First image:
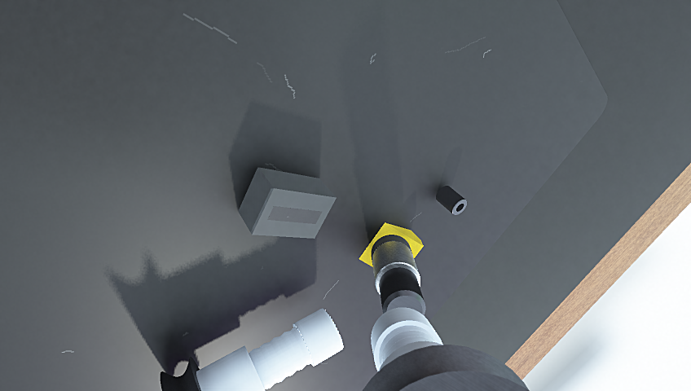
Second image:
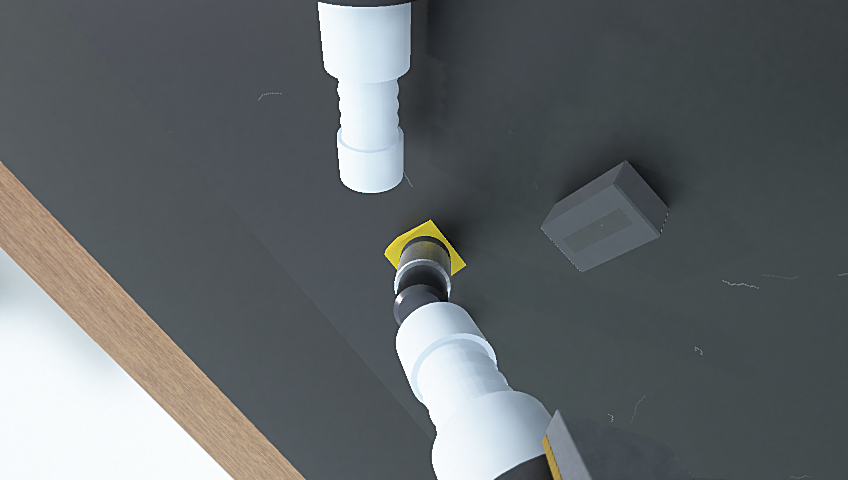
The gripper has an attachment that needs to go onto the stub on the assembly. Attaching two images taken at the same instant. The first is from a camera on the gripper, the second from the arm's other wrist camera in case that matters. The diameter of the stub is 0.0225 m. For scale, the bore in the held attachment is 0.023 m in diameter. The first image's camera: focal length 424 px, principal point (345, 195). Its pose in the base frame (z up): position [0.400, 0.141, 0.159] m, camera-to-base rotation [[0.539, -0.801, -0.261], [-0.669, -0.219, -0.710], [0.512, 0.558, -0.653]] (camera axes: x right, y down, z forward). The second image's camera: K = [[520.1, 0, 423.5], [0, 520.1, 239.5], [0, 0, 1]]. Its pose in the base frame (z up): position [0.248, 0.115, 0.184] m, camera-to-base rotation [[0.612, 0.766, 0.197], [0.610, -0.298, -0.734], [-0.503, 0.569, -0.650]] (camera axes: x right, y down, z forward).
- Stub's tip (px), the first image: (404, 311)
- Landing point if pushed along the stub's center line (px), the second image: (436, 305)
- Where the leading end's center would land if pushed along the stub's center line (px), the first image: (395, 303)
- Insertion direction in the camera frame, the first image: [0.00, -0.31, 0.95]

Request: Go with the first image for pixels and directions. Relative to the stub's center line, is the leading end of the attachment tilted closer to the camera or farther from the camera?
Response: Farther

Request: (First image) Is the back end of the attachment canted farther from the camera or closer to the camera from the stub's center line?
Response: Closer
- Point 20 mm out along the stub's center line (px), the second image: (418, 334)

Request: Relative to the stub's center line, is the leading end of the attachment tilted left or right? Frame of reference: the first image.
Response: Left

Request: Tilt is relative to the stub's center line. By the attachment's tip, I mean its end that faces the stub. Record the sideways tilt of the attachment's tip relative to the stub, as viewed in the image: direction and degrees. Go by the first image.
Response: Left, 4°

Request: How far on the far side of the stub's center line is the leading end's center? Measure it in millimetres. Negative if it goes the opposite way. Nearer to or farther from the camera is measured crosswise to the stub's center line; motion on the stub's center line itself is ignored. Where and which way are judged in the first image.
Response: -5.7

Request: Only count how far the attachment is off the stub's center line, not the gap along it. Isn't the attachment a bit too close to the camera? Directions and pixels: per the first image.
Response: Yes
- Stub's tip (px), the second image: (420, 312)
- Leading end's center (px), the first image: (402, 338)
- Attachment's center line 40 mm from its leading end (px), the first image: (417, 376)
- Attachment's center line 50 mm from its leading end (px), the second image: (489, 438)
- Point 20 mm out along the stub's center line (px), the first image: (410, 335)
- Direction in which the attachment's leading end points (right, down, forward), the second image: [-0.27, -0.36, 0.89]
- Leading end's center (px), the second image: (435, 337)
